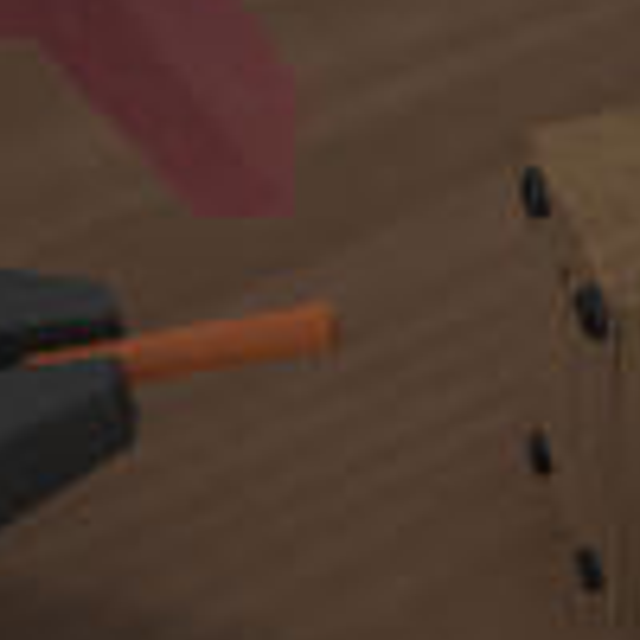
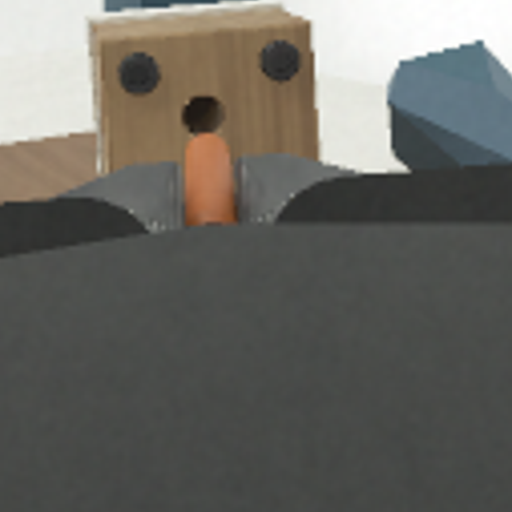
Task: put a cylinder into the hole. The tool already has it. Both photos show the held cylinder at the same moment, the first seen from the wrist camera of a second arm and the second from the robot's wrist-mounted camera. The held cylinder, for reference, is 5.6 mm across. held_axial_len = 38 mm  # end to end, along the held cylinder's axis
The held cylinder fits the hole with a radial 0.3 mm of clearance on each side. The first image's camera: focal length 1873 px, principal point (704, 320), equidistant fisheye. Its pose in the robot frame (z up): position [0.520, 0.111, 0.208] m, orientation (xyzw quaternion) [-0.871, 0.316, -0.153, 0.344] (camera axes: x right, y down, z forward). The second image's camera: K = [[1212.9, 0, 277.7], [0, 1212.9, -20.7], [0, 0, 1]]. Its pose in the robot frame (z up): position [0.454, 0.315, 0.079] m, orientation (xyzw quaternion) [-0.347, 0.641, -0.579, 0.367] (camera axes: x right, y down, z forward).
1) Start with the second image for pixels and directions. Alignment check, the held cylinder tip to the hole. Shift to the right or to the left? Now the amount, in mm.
right, 2.9 mm
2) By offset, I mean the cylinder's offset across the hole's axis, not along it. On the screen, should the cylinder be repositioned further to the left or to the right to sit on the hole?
It should be repositioned further to the right.
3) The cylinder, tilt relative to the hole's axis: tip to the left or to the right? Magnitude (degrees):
right, 6.1 deg
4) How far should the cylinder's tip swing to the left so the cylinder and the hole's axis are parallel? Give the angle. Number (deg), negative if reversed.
6.1
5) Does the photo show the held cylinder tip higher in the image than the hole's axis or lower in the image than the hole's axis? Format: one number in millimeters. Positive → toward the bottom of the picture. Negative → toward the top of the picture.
0.3
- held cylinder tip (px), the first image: (336, 324)
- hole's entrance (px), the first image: (565, 286)
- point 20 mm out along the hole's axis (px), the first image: (406, 325)
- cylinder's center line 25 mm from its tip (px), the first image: (131, 361)
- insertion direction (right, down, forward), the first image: [0.93, -0.24, 0.29]
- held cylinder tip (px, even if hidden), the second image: (206, 153)
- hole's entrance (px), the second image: (203, 116)
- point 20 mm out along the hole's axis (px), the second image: (221, 140)
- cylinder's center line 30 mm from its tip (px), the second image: (211, 216)
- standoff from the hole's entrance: 27.8 mm
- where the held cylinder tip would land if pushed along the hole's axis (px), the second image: (184, 118)
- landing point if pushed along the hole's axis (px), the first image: (557, 270)
